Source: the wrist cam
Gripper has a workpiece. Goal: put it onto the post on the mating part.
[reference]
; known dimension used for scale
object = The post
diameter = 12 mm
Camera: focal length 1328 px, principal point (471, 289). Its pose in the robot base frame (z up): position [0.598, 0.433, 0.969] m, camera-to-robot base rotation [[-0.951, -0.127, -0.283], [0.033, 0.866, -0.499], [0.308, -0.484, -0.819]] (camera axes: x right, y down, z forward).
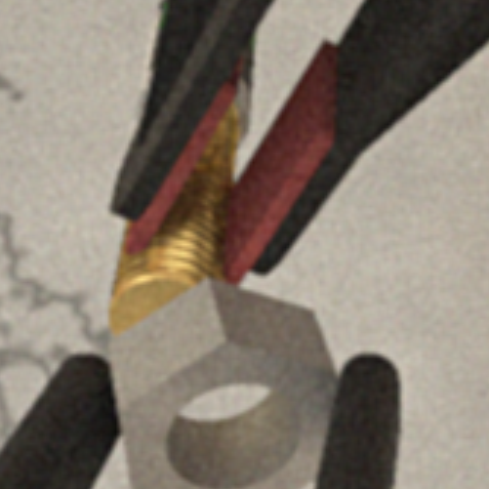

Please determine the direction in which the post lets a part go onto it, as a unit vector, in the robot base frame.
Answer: [-0.06, -0.91, -0.41]

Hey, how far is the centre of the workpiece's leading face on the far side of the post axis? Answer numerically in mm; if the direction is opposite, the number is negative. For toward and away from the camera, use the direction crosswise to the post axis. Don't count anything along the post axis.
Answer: -3

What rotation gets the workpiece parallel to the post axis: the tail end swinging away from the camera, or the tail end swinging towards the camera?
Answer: away

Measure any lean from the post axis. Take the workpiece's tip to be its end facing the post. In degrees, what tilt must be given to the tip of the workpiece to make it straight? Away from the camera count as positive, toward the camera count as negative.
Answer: -2.8°

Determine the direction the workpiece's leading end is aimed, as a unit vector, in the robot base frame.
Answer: [0.14, -0.88, -0.46]

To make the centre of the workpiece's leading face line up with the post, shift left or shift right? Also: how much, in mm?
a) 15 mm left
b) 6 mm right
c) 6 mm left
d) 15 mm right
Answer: c

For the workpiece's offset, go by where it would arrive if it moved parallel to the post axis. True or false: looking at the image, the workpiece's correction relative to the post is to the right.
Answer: False

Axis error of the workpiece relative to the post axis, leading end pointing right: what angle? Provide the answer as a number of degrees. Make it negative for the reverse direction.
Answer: -11.7

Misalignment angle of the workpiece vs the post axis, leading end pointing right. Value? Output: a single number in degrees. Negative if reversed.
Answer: -11.7

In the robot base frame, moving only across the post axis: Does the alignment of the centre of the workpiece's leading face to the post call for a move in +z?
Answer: no
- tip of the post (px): (165, 320)
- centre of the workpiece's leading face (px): (216, 370)
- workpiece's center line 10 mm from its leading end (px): (234, 437)
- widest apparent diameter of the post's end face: 114 px
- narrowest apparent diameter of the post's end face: 88 px
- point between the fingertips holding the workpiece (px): (230, 400)
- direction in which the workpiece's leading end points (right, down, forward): [-0.31, -0.56, 0.77]
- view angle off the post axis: 37.6°
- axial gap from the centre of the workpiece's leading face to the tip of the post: 11 mm
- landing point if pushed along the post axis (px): (222, 301)
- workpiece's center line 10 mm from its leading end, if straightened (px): (210, 440)
